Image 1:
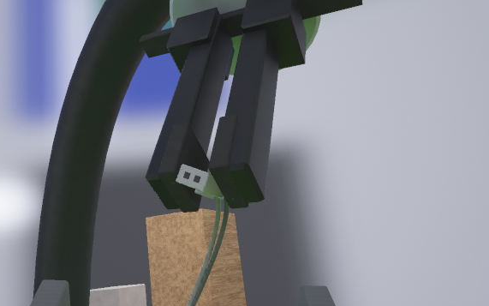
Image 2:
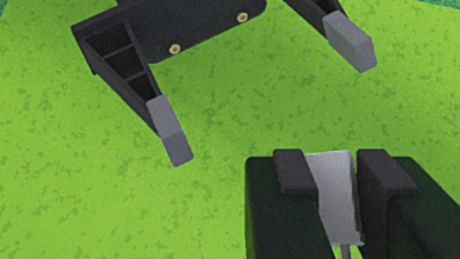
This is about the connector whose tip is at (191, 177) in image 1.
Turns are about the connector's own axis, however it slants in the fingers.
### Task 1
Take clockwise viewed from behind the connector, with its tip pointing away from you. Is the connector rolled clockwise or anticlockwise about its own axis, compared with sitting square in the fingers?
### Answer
anticlockwise
